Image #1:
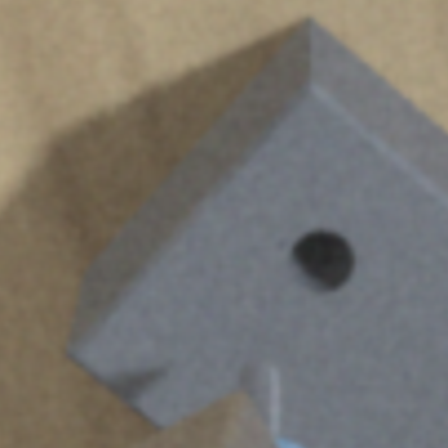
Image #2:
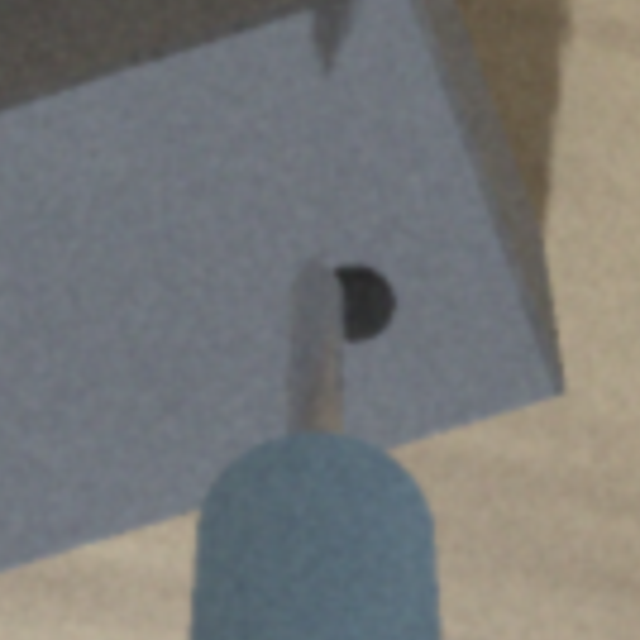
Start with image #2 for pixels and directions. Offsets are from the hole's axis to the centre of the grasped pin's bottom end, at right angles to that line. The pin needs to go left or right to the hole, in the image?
Right
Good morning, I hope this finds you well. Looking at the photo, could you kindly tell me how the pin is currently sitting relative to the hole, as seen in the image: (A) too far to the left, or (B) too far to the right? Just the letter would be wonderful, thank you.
A
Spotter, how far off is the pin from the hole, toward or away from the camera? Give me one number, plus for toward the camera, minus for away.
+6.1 mm
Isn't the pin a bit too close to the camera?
Yes
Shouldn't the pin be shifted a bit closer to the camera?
No
